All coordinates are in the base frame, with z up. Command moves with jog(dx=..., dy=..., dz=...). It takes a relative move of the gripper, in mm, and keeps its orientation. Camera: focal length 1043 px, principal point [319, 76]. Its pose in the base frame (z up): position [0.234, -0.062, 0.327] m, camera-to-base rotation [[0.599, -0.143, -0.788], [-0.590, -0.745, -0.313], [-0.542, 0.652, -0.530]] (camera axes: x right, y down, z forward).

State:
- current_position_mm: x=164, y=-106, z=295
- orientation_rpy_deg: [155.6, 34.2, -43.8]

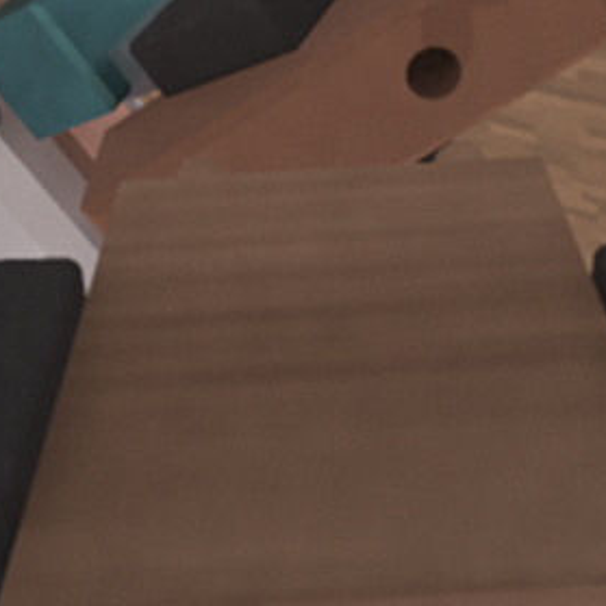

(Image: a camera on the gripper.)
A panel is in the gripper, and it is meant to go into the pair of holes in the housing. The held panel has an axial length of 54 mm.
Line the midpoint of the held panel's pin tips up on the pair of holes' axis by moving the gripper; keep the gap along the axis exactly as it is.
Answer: jog(dx=1, dy=0, dz=-1)
